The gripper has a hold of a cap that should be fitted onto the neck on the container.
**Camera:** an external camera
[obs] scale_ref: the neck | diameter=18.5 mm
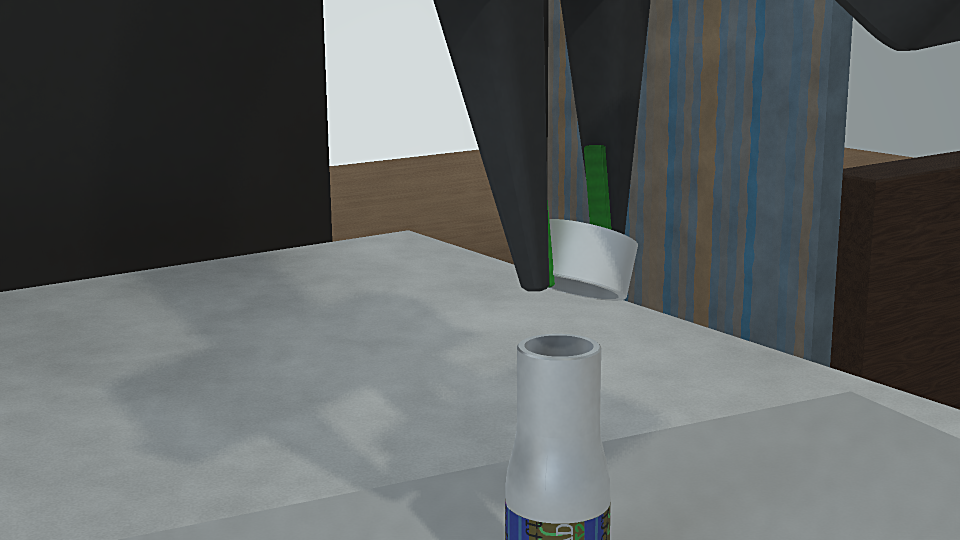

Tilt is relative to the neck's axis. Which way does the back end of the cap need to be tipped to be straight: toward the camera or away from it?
The back end needs to be tipped toward the camera.
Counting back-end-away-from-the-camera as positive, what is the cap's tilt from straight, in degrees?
24 degrees
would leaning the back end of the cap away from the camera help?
no
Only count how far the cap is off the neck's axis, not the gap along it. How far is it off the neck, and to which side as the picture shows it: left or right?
3 mm to the right
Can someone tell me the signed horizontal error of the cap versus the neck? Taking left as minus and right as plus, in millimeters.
+3 mm
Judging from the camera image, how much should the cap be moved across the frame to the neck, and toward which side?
3 mm toward the left
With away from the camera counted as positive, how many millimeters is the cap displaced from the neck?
-2 mm
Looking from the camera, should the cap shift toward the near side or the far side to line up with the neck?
Far side
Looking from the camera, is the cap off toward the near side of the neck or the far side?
Near side
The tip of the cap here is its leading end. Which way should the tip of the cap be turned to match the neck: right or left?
Right
